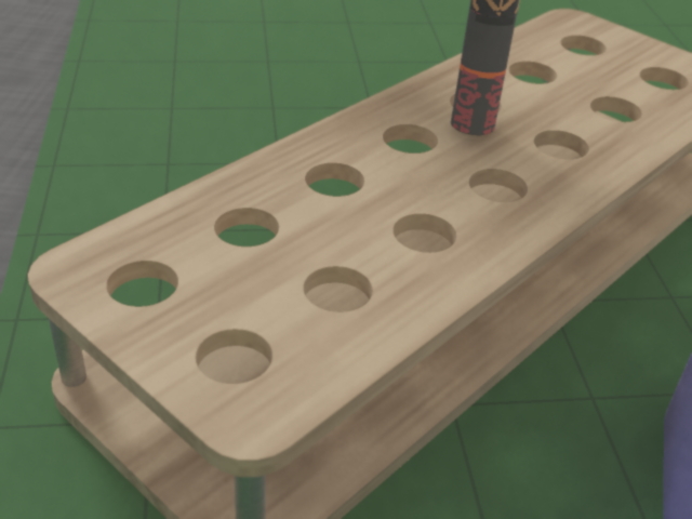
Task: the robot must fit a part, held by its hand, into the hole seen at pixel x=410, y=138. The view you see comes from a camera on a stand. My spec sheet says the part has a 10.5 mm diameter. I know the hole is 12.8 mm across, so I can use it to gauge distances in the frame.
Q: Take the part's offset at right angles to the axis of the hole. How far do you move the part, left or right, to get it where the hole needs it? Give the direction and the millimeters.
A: 13.8 mm left
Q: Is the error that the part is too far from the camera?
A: Yes
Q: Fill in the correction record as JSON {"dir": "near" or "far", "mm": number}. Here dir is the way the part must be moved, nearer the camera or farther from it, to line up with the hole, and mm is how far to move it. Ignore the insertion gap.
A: {"dir": "near", "mm": 7.6}
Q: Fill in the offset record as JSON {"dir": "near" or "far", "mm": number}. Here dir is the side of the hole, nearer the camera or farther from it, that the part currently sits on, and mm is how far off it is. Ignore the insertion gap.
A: {"dir": "far", "mm": 7.6}
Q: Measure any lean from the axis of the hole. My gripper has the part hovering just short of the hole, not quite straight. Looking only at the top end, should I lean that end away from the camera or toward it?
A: Toward the camera.
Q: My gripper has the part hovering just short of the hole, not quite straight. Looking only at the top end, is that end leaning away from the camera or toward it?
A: Away from the camera.
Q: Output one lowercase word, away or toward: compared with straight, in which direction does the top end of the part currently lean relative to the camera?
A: away
